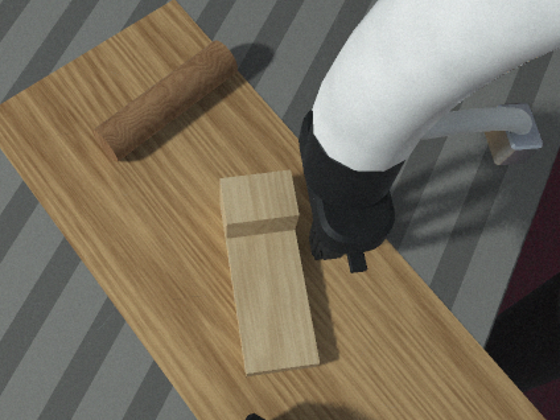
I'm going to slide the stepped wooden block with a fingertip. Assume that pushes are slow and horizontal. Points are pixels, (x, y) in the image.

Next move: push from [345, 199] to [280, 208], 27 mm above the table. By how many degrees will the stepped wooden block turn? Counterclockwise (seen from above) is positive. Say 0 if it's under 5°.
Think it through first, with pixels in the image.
In the image, it goes mostly left.
The center of mass is at [263, 250]. Projected to the push's height, it's at [264, 245].
The push's line passes above the center of mass.
Pushing left, above the center of mass, turns it counterclockwise.
Answer: 10
